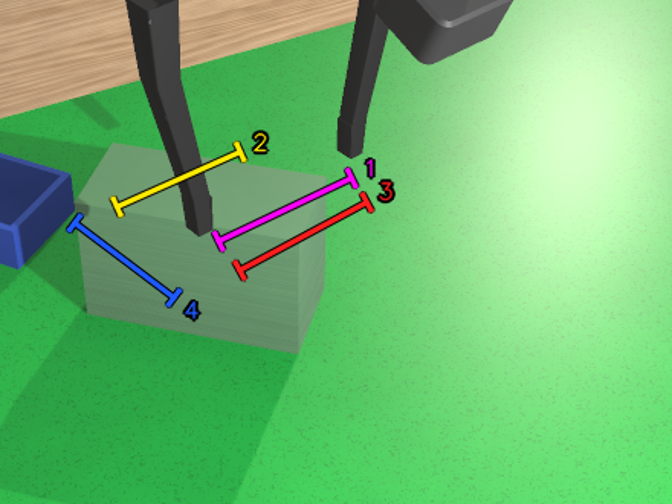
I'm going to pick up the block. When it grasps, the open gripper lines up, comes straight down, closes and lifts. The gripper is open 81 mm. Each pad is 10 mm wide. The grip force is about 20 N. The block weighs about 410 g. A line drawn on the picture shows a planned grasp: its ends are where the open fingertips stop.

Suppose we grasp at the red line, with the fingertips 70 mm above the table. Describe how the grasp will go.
It slips out as the fingers close.
